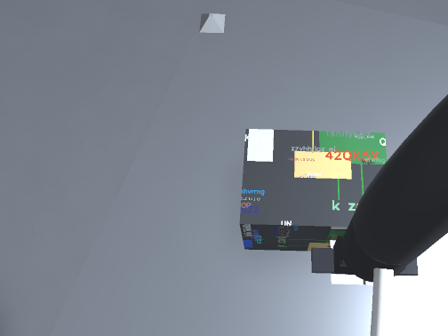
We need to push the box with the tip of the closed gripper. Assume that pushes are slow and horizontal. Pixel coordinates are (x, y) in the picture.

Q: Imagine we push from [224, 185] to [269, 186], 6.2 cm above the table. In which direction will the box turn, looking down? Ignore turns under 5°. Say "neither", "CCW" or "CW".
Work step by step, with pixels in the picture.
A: In the picture, it goes mostly right.
The center of mass is at [312, 193]. Projected to the push's height, it's at [313, 187].
The push's line passes through the center of mass.
Pushing right, through the center of mass, slides it with almost no turn.
Answer: neither
